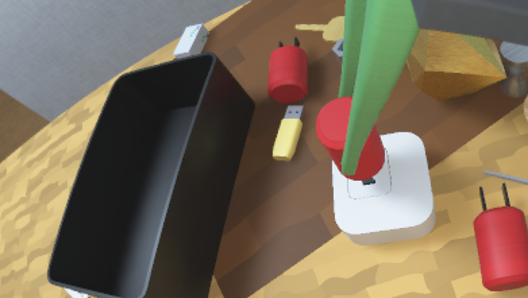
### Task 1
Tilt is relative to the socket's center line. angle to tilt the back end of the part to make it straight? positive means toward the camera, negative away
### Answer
-2°
